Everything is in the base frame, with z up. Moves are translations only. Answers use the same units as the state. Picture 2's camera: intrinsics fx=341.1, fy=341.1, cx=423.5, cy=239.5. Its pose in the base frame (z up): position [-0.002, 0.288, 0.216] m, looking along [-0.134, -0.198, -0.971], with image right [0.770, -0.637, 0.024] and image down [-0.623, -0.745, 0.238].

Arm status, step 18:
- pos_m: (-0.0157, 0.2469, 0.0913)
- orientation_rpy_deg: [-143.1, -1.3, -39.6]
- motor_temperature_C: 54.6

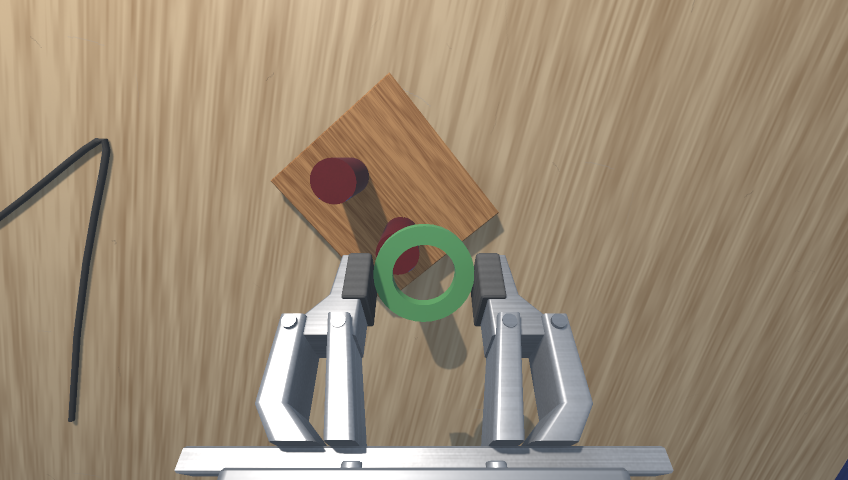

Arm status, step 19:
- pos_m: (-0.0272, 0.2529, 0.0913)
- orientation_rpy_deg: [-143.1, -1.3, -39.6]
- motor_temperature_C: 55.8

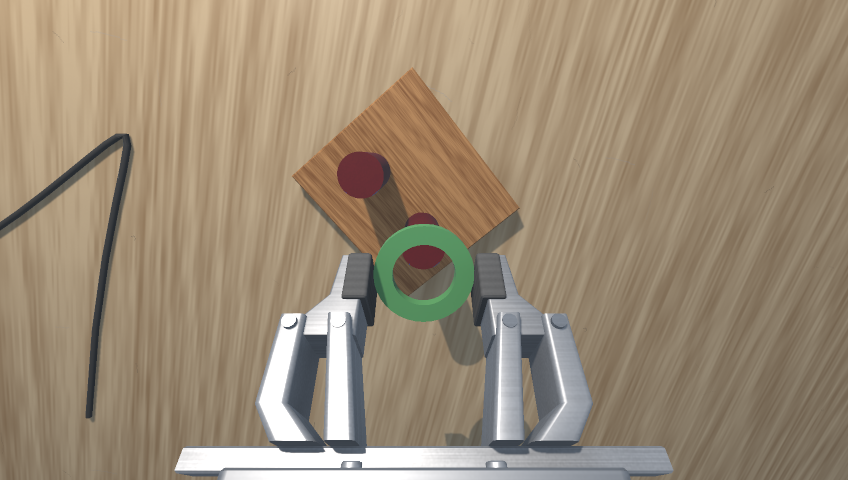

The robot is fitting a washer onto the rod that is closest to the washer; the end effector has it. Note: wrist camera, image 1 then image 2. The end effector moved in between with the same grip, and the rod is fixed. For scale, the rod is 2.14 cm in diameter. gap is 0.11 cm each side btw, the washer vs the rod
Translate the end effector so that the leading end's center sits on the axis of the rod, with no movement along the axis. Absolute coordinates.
(-0.0271, 0.2520, 0.0913)

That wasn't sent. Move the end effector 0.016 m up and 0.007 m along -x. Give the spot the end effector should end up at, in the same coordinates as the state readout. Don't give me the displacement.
(-0.0342, 0.2529, 0.1073)
